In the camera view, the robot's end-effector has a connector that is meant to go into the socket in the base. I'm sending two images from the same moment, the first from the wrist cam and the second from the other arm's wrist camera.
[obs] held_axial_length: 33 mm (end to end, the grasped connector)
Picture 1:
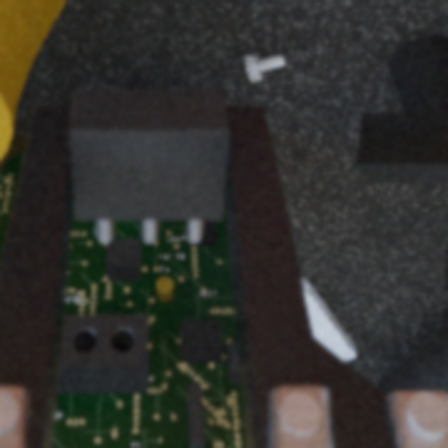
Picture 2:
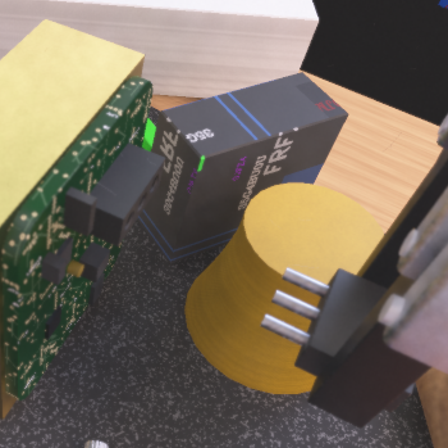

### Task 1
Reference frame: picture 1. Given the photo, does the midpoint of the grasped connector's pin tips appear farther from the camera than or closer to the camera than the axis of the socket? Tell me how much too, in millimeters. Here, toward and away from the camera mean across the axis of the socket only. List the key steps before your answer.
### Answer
Picture 1: tip at (149, 235), socket at (84, 339)
Picture 2: tip at (274, 295), socket at (142, 201)
Let g be the gap along the axis, d the offset away from picture 1's camera, and s the offset to the right in picture 1
s ≈ 13.6 mm
In picture 1 it looks 14.8 mm out along the axis: 0.47 g + 0.88 d - 0.06 s = 14.8
In picture 2 it looks 37.1 mm out along the axis: 0.98 g + 0.15 d - 0.12 s = 37.1
Solving: g = 40.1 mm, d = -3.7 mm
Final answer: closer, 3.7 mm
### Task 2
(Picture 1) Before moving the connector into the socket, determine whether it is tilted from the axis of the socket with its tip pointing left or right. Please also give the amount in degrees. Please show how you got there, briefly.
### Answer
Tip at (149, 235)
30 mm back along its center line: (149, 120)
If it were straight, that would be at (147, 123)
The difference has a component of 1.9 px right
At about 6.17 px/mm, that's 1.9 / 6.17 = 0.3 mm
Its rear end leans asin(0.3 / 30) = 1° that way, so its tip points left
Final answer: left, 1°
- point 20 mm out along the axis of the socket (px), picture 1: (79, 285)
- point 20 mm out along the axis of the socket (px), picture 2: (212, 231)
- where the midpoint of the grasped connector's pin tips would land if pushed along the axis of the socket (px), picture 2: (121, 228)
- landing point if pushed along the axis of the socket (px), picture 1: (150, 351)
